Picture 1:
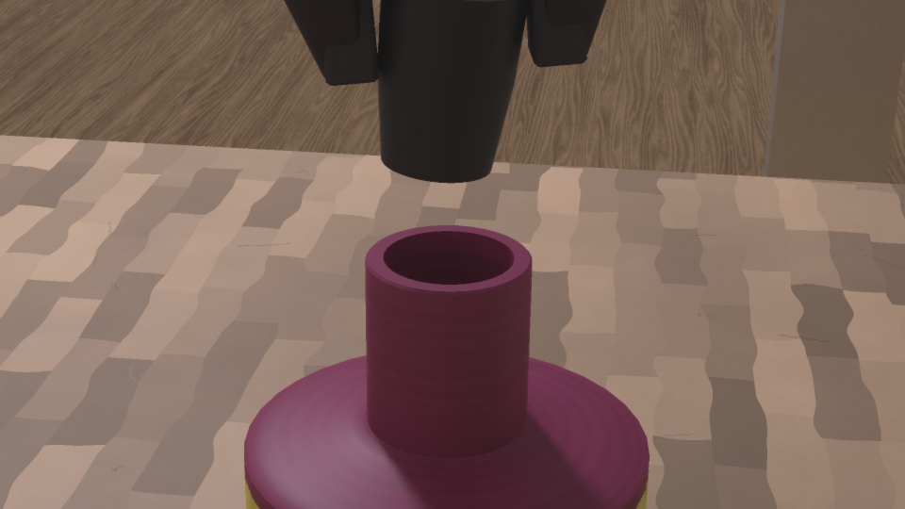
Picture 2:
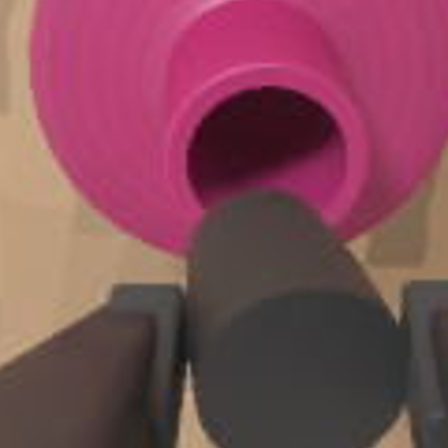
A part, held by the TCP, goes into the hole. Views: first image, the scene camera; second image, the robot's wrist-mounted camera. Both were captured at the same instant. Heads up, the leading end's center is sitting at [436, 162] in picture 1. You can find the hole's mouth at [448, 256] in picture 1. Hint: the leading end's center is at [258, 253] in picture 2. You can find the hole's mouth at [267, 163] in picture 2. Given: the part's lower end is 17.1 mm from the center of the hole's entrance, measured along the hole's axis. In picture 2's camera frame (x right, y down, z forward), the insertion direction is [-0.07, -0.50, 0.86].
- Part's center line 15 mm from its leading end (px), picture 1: [446, 66]
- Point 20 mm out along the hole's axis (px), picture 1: [450, 135]
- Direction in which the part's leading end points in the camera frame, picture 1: [-0.11, 0.91, 0.39]
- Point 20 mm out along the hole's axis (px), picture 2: [280, 235]
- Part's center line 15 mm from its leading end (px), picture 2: [281, 319]
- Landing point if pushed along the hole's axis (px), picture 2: [250, 190]
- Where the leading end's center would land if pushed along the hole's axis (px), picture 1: [435, 266]
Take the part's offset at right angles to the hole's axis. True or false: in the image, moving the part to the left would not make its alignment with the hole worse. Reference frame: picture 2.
False
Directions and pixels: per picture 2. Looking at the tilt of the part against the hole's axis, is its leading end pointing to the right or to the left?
Left
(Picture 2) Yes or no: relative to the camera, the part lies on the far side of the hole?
Yes
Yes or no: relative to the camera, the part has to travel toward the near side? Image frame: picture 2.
Yes
